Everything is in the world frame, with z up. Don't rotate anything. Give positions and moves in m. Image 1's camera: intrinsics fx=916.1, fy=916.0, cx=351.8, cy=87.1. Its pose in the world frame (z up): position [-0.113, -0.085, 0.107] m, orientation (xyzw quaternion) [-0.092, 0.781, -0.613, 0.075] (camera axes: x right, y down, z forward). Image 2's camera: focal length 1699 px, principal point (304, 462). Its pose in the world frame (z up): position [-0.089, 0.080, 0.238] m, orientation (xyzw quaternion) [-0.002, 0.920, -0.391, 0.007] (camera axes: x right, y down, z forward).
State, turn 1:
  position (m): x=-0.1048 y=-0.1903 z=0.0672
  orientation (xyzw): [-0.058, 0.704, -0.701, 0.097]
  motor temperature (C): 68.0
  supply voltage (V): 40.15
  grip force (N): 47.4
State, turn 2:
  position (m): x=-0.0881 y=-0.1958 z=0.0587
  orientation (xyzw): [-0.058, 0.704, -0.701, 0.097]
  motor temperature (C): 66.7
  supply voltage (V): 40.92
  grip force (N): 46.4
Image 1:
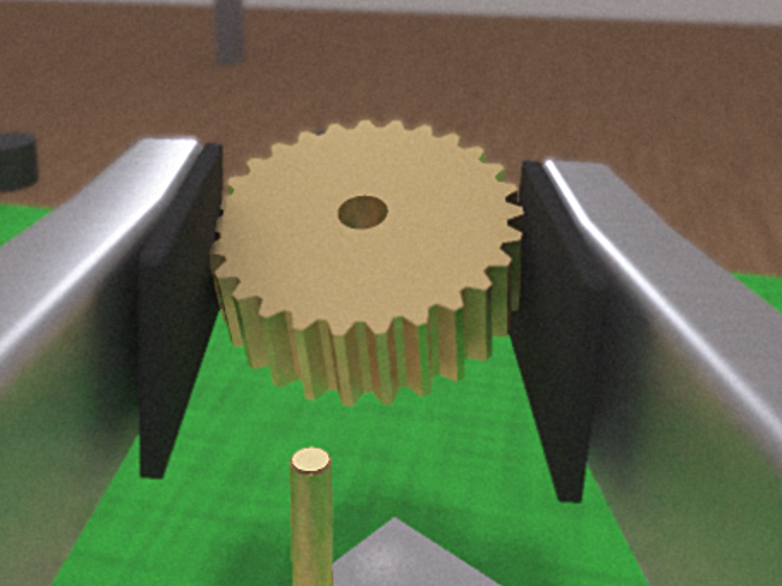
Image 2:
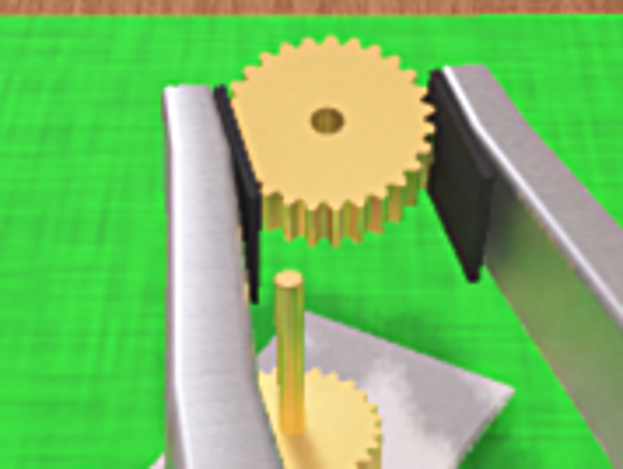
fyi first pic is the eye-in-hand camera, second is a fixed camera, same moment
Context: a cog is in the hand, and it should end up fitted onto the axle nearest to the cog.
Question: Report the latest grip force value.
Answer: 46.4 N
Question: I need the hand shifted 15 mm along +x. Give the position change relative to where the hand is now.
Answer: x=0.0150 y=0.0000 z=0.0000
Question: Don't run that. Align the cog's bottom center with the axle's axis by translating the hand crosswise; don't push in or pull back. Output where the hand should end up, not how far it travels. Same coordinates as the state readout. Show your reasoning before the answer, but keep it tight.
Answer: Now at x=-0.0881 y=-0.1958 z=0.0587
Move by x=0.0079 y=0.0026 z=0.0000
x: -0.0881 + 0.0079 = -0.0802
y: -0.1958 + 0.0026 = -0.1932
z: 0.0587 + 0.0000 = 0.0587
Answer: x=-0.0802 y=-0.1932 z=0.0587
